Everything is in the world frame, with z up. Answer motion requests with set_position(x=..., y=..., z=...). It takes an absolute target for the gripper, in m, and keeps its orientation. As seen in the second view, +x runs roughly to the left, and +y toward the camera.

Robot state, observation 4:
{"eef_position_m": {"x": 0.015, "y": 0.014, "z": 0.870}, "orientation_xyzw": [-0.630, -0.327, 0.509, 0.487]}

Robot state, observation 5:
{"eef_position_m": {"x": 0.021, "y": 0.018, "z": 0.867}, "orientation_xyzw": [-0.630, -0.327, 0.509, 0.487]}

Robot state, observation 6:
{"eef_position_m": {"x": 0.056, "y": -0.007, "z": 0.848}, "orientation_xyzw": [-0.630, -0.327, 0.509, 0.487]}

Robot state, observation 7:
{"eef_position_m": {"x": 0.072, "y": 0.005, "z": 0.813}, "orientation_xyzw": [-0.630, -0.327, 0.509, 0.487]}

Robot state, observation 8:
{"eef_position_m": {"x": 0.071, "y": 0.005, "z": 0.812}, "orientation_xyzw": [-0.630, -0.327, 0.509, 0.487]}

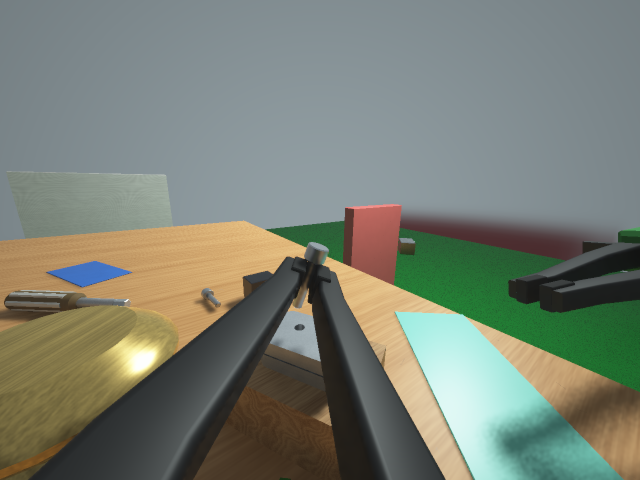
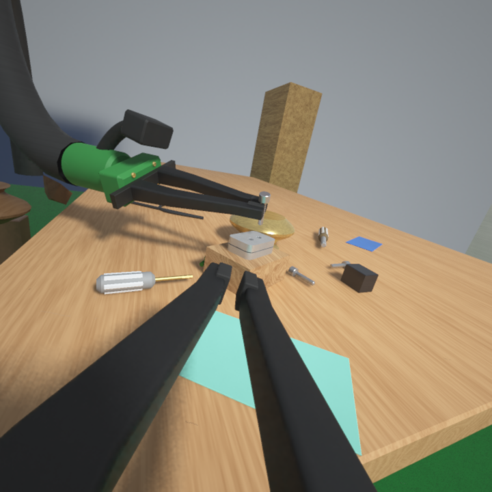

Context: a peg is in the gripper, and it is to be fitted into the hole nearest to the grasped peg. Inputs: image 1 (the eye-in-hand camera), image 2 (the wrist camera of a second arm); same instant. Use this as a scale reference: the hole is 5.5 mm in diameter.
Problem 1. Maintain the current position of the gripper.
set_position(x=0.071, y=0.005, z=0.812)
